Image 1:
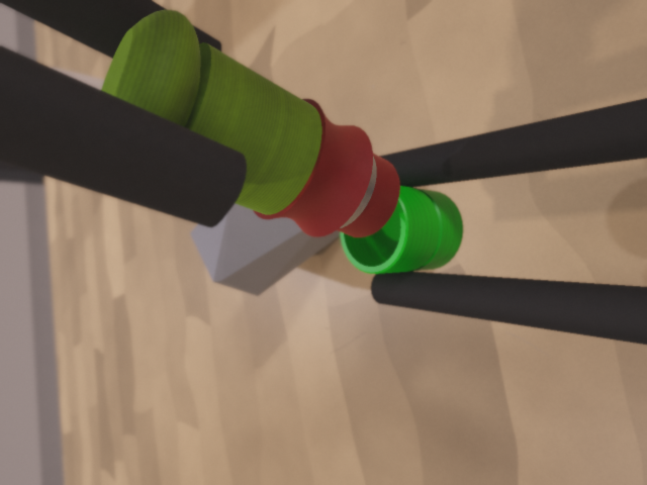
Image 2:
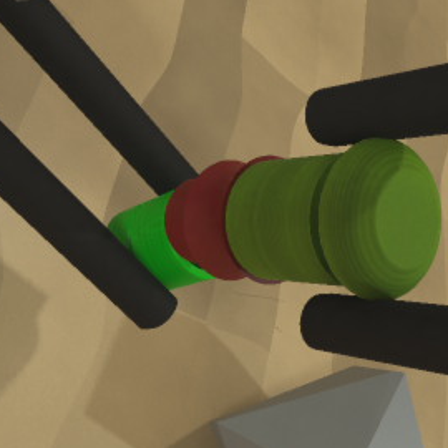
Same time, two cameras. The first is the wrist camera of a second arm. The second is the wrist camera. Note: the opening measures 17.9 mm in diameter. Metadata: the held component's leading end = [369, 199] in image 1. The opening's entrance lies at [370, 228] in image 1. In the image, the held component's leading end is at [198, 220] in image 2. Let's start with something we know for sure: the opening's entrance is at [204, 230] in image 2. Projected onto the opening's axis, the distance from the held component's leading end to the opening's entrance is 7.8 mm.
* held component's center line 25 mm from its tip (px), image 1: [271, 152]
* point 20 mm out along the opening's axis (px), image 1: [303, 226]
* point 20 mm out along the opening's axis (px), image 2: [272, 207]
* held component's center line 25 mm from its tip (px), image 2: [282, 220]
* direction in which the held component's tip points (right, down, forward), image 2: [-0.61, -0.01, 0.80]
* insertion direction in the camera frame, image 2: [-0.69, 0.23, 0.69]
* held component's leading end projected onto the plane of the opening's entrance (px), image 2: [173, 229]
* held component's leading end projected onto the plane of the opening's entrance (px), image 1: [393, 201]

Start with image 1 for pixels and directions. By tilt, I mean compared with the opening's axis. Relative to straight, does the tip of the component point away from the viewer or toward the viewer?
toward

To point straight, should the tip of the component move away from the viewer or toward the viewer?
away

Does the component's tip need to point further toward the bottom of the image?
No

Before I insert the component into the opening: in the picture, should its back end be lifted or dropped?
Dropped

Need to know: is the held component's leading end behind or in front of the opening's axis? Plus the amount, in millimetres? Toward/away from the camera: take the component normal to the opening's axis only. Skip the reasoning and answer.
6 mm in front

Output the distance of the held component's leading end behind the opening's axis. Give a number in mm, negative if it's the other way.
-6

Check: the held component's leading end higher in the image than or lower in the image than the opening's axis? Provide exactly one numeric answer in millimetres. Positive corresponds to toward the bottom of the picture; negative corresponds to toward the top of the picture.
-6

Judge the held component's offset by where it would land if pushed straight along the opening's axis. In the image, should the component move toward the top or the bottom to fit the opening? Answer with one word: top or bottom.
bottom

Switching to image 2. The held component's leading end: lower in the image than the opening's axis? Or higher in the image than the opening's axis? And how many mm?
2 mm higher

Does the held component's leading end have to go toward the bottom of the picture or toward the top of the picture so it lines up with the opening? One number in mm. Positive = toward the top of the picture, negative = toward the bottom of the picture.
-2
